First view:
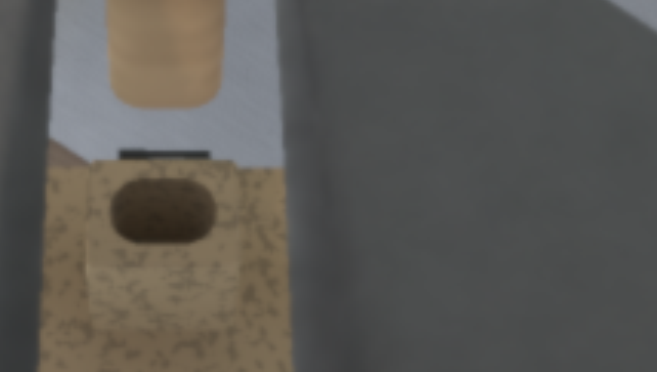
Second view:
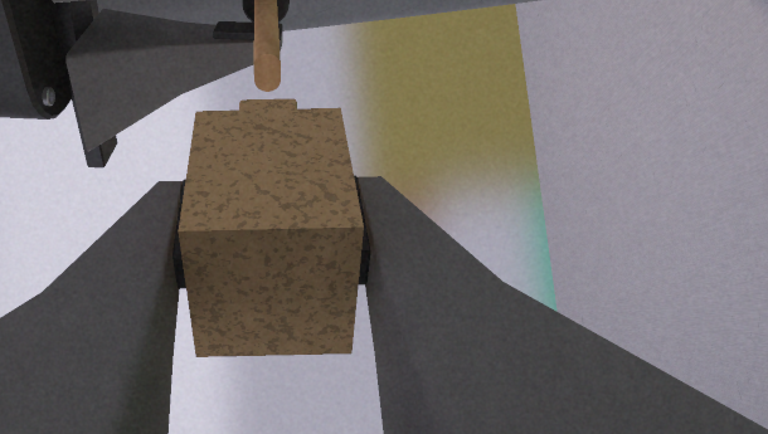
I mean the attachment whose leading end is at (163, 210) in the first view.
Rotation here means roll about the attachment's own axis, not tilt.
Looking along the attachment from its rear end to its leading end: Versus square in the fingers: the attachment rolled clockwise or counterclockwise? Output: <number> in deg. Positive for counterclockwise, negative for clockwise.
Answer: 0.0
